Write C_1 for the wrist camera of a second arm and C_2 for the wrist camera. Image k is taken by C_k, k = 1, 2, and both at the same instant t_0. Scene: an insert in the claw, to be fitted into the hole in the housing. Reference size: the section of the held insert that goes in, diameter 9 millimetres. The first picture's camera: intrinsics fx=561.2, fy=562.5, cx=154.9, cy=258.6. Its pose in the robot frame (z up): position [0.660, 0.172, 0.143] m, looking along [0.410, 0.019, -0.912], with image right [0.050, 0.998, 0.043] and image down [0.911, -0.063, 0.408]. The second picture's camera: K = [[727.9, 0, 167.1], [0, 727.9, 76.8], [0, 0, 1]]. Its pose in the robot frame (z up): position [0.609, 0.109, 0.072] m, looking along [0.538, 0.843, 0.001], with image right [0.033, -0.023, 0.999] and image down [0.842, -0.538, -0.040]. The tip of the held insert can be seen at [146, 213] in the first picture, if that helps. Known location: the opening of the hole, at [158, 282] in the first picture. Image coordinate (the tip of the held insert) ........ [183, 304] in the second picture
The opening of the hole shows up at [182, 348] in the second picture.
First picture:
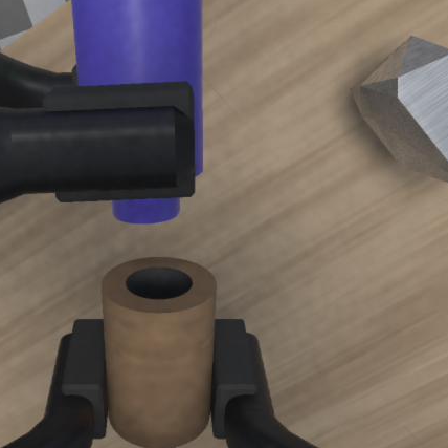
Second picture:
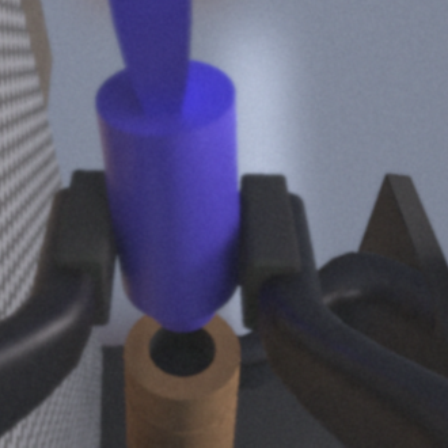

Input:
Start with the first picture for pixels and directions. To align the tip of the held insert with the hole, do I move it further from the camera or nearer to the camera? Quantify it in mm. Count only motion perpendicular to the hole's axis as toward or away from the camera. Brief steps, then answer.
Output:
The first picture: tip at [146, 213], hole at [158, 282]
The second picture: tip at [183, 304], hole at [182, 348]
Let g be the gap along the axis, d the offset away from the first picture's camera, and s the offset to the right in the first picture
s ≈ -1.6 mm
In the first picture it looks 9.0 mm out along the axis: 0.88 g + 0.48 d + 0.01 s = 9.0
In the second picture it looks 0.0 mm across the axis (right is positive): -1.0 d - 0.03 s = 0.0
Solving: g = 10.2 mm, d = 0.0 mm
Final answer: 0.0 mm
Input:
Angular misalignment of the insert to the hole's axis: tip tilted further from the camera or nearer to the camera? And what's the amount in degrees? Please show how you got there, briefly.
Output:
If it were straight, the insert would be seen about 68° from end-on
It's seen about 73° from end-on
Its back end leans 73 - 68 = 5° further from the camera, so its tip points nearer to the camera
Final answer: Nearer, 5°
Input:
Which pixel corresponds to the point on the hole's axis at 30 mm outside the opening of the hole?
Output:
[158, 55]
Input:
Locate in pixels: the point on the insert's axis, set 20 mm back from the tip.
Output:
[139, 52]
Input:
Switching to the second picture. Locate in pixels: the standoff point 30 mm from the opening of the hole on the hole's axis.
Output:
[187, 176]
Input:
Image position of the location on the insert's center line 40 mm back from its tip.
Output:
[159, 33]
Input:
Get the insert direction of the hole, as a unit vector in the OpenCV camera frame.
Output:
[-0.01, 0.87, 0.50]
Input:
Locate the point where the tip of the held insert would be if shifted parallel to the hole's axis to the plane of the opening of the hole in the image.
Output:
[182, 358]
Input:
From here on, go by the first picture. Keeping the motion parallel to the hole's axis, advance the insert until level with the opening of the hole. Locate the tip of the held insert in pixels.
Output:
[147, 282]
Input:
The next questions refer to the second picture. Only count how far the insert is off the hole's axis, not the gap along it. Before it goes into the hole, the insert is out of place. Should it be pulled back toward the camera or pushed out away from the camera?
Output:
Pushed out
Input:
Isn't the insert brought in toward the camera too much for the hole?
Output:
Yes
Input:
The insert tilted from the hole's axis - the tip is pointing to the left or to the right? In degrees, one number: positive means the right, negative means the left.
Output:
4
